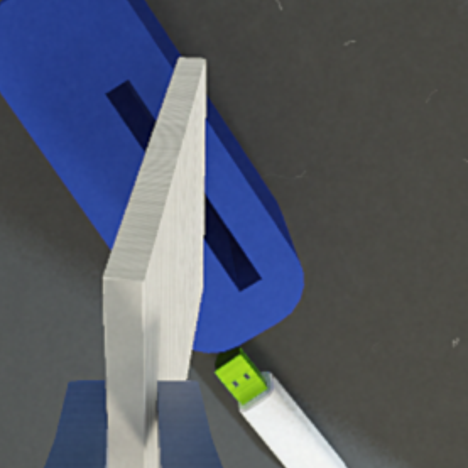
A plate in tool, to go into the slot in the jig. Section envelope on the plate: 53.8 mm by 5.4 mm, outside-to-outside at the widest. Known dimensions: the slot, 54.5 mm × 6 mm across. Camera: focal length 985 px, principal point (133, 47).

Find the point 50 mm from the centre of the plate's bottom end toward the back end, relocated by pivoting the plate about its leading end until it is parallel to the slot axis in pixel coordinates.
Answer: (205, 284)
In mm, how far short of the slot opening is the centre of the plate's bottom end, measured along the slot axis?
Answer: 5.5 mm
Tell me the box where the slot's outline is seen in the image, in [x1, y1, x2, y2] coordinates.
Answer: [104, 79, 262, 292]
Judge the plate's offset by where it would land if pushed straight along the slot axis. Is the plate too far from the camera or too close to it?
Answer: Too close to the camera, by 4.4 mm.
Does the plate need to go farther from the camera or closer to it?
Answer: Farther from the camera, by 4.4 mm.
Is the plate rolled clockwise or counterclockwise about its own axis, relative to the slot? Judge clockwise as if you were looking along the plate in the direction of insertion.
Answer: Clockwise
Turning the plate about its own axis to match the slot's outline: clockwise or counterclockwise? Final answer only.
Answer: Counterclockwise
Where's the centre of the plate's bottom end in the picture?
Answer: (191, 177)
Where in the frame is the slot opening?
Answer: (185, 188)
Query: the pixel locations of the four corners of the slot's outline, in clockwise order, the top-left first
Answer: (104, 93), (128, 79), (262, 279), (239, 292)
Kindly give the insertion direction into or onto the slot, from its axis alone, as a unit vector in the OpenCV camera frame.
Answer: [0.01, -0.22, 0.98]
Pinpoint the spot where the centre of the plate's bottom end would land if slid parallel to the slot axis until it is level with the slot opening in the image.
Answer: (190, 168)
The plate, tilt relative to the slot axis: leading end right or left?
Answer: Right
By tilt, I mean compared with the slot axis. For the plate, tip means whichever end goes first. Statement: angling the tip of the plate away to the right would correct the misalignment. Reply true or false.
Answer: false
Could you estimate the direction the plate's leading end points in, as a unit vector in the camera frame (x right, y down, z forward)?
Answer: [0.17, -0.35, 0.92]
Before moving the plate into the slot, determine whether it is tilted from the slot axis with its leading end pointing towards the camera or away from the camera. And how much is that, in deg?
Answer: Towards, 7°
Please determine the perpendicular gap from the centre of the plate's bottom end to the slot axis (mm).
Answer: 4.7 mm
